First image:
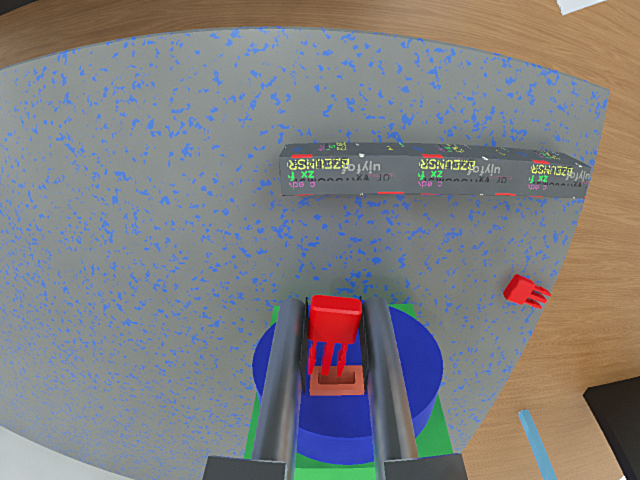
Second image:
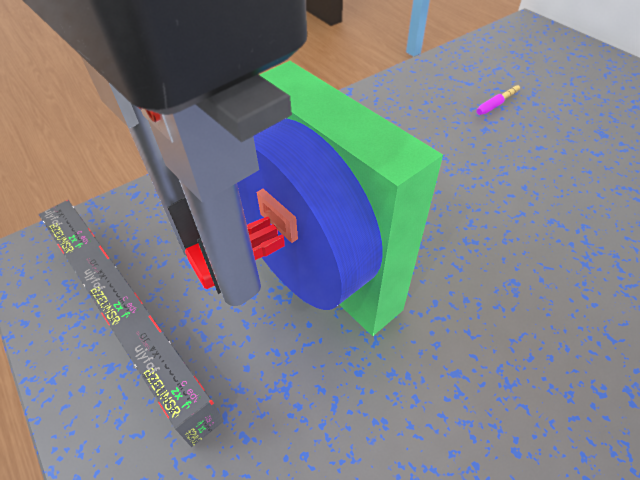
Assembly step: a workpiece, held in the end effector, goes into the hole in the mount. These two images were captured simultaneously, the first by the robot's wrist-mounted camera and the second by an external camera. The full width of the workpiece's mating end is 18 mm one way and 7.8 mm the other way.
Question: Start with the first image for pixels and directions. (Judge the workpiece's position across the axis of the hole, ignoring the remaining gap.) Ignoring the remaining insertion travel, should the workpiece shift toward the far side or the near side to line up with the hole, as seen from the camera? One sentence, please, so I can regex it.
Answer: It should shift toward the near side.
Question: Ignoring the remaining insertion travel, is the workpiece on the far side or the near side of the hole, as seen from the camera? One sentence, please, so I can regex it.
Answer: It is on the far side.
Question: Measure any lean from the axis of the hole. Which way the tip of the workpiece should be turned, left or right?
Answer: It should be turned to the right.
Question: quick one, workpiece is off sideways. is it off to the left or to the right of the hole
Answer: to the left
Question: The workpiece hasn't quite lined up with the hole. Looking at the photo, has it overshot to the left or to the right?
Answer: It has overshot to the left.
